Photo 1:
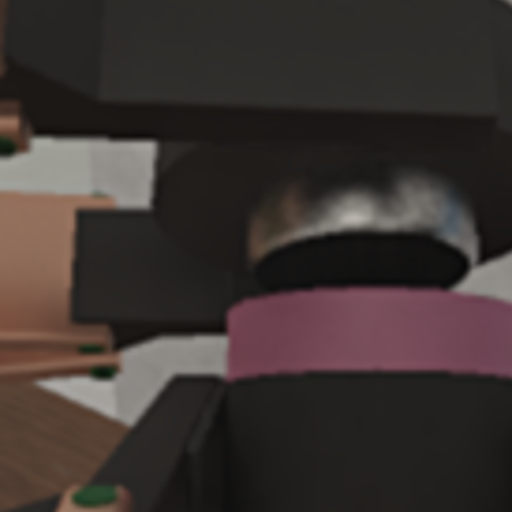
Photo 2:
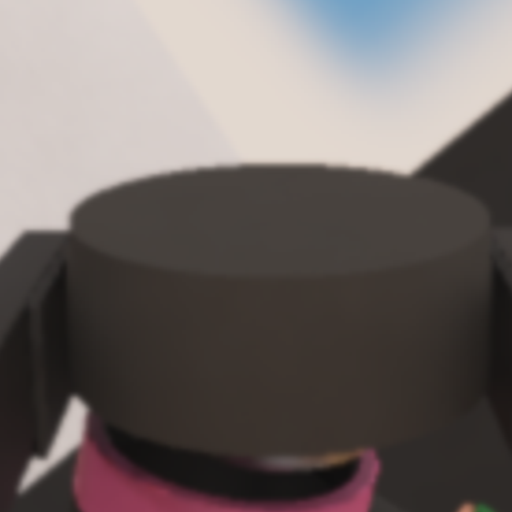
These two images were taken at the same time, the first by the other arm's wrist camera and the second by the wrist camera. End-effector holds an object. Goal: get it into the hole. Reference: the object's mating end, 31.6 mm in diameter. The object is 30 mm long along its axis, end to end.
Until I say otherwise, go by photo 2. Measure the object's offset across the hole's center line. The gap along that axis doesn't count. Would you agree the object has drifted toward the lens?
Yes
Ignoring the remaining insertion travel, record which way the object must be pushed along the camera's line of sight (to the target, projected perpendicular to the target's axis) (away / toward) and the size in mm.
Away, 2.2 mm
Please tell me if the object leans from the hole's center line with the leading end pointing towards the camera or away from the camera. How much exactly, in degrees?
away, 1.8 degrees
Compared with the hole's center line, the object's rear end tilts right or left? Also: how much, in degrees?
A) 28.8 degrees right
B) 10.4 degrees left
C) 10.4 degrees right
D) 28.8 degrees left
B
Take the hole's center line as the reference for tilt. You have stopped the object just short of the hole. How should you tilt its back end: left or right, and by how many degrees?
Right, 10.4°
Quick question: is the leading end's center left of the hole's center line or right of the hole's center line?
right
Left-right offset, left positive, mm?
-6.1 mm
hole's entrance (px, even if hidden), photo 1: (377, 314)
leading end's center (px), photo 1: (362, 272)
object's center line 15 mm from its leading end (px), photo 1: (359, 174)
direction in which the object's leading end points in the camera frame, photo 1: [0.04, 0.93, -0.36]
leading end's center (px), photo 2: (279, 417)
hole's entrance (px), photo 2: (232, 433)
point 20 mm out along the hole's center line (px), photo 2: (256, 302)
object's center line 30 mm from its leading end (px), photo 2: (278, 210)
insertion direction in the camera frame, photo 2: [-0.17, 0.97, 0.19]
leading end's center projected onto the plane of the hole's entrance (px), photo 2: (273, 449)
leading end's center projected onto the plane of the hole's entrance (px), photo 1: (362, 306)
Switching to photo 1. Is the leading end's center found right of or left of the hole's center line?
left
